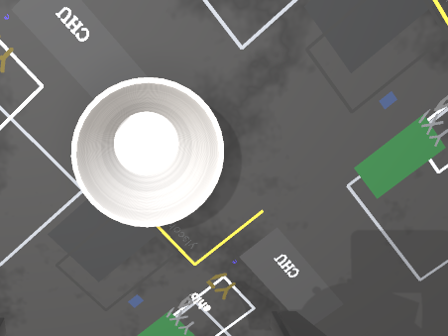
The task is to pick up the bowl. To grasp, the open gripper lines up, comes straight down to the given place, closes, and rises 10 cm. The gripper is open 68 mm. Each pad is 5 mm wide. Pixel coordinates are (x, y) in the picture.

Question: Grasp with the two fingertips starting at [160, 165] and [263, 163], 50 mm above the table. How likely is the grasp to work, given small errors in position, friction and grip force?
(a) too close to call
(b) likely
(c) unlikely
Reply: c
